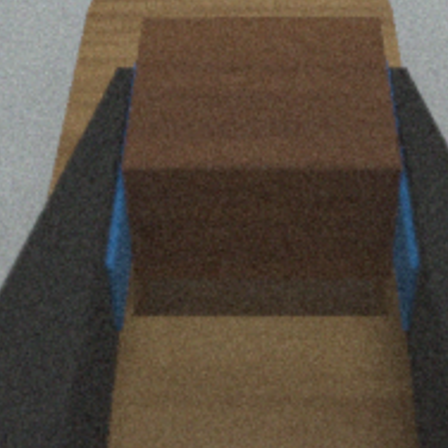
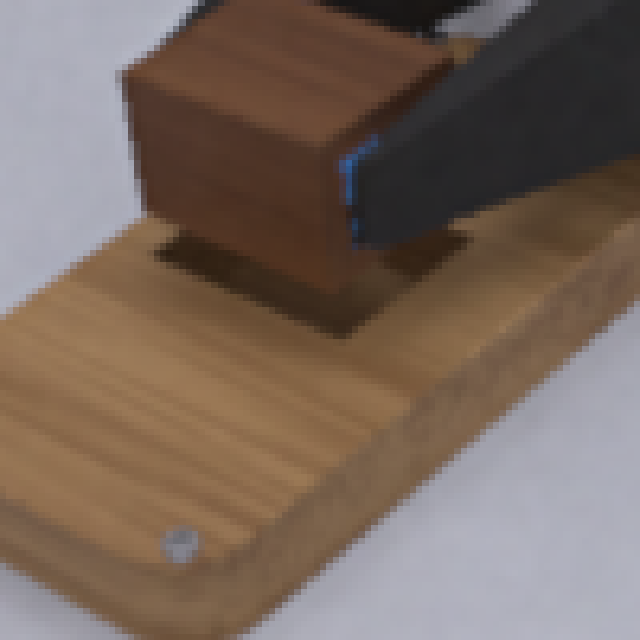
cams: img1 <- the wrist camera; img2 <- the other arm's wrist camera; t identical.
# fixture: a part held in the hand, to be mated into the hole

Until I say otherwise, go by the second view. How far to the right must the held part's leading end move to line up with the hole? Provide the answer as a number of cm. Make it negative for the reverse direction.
0.05
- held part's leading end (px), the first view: (262, 197)
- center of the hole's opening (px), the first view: (260, 229)
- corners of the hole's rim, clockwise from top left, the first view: (151, 154), (369, 154), (388, 316), (132, 316)
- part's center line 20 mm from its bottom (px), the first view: (261, 104)
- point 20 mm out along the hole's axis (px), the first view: (259, 141)
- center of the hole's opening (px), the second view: (310, 245)
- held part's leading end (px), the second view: (302, 204)
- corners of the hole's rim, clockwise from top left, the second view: (147, 255), (283, 159), (476, 237), (341, 342)
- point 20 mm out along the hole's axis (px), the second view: (296, 128)
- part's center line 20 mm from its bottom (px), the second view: (287, 84)
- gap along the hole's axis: 0.72 cm
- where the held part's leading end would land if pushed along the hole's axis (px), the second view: (307, 246)
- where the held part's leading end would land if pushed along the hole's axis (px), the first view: (262, 227)
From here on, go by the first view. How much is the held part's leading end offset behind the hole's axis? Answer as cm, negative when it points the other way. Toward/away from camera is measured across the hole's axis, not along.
0.03
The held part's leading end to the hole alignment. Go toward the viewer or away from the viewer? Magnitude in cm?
toward, 0.03 cm
